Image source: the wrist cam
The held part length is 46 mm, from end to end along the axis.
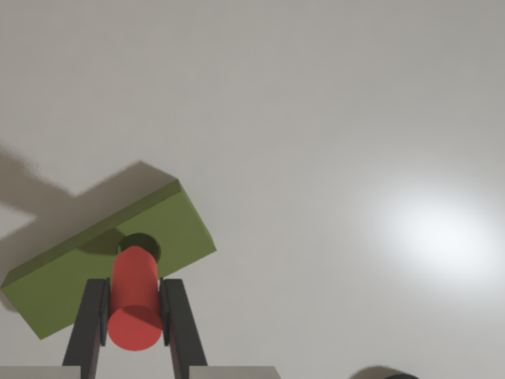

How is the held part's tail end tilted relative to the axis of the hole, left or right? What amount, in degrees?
0°
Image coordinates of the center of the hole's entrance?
(138, 252)
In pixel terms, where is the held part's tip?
(134, 255)
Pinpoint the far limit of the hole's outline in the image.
(138, 270)
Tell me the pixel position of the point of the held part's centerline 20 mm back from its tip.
(134, 281)
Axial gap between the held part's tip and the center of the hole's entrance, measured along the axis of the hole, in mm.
3.7 mm
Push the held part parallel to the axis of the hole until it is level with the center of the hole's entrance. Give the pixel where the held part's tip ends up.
(134, 251)
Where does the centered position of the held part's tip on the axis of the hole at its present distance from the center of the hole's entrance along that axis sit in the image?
(138, 256)
